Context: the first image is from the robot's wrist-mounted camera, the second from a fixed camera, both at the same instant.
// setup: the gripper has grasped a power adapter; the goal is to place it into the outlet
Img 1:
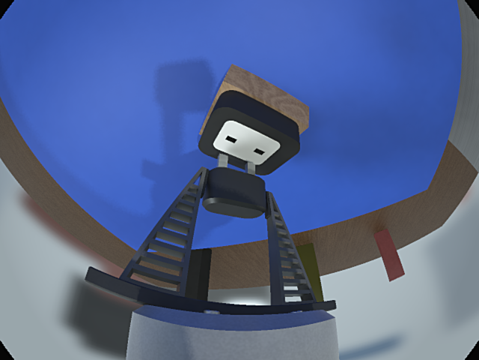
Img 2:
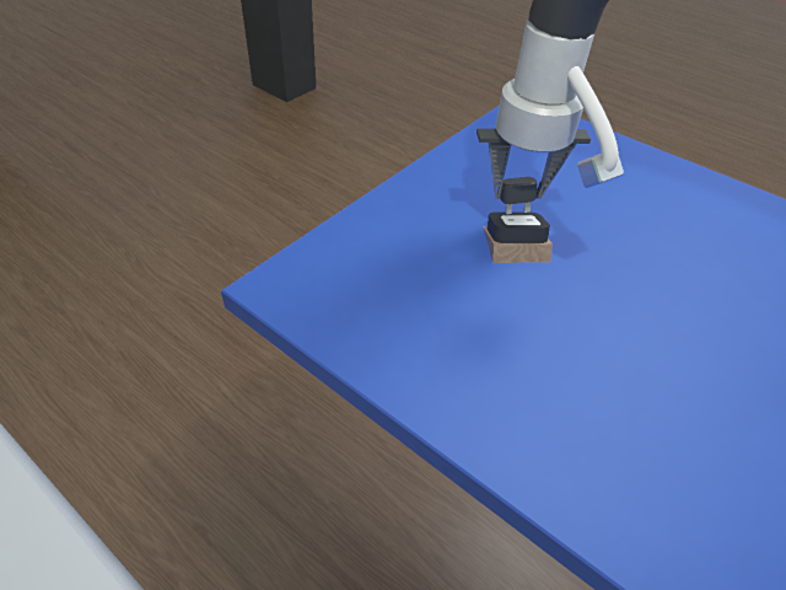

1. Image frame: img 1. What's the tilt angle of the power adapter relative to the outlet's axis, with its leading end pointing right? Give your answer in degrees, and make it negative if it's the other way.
-7

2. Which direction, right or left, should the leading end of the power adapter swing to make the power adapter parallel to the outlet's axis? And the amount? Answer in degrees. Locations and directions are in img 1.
right, 7°
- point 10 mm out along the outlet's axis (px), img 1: [243, 157]
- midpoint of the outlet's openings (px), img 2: [520, 220]
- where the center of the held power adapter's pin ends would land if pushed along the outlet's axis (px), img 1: [238, 154]
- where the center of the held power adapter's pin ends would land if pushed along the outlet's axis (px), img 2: [517, 216]
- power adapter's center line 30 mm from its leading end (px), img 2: [518, 188]
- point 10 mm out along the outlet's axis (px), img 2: [521, 211]
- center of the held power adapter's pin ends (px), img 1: [236, 159]
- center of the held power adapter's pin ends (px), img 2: [517, 212]

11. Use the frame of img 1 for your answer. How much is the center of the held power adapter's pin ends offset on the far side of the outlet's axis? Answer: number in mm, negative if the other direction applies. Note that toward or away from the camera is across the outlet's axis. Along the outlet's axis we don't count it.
12.2
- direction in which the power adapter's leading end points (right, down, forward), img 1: [0.03, -0.87, 0.49]

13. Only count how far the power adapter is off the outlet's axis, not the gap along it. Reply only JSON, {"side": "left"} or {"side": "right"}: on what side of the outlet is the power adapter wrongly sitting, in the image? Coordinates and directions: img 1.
{"side": "left"}

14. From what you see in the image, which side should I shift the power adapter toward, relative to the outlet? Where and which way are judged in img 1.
The right
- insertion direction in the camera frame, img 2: [-0.02, 0.89, 0.46]
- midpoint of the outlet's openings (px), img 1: [245, 145]
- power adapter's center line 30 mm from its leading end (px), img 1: [235, 197]
